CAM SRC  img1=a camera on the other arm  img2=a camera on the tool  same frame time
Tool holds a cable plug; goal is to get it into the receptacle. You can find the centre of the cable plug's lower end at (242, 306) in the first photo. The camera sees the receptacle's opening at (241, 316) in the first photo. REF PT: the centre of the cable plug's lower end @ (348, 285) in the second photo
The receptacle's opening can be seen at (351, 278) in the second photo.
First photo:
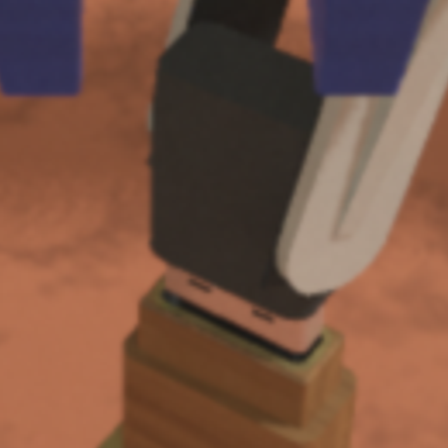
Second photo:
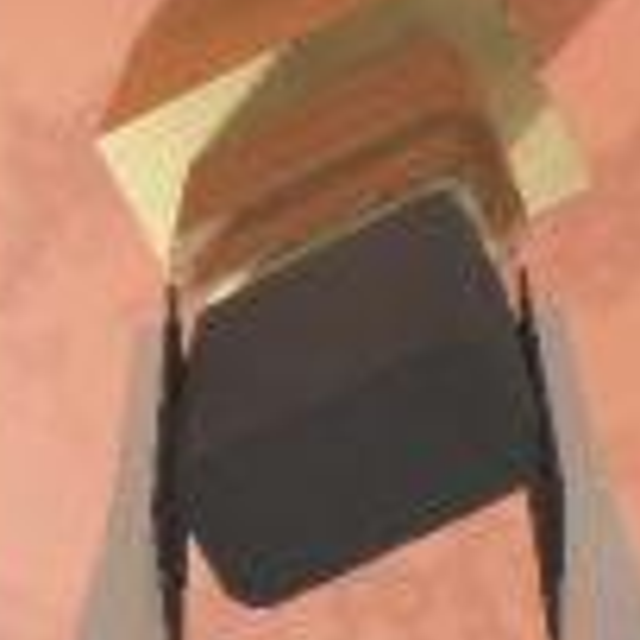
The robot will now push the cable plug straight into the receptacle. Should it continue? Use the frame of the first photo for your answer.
Yes. It's lined up and straight, so guide it straight in.
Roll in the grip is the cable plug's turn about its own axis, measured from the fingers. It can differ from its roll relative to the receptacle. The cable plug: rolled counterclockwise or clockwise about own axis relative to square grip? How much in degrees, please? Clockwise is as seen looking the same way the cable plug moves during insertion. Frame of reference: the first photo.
Counterclockwise, 24 degrees
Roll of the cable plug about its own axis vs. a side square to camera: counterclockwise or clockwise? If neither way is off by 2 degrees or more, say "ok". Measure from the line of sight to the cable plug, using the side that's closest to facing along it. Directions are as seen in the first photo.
Clockwise
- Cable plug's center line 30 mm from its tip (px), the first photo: (253, 112)
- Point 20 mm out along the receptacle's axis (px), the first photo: (247, 191)
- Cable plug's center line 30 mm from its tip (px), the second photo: (354, 441)
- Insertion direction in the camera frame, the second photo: [-0.02, -0.30, 0.96]
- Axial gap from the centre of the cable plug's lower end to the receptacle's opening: 2 mm
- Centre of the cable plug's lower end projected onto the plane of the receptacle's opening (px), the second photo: (348, 278)
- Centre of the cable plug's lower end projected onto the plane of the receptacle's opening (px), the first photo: (242, 317)
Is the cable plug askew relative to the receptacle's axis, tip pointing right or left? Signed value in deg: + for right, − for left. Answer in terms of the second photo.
0
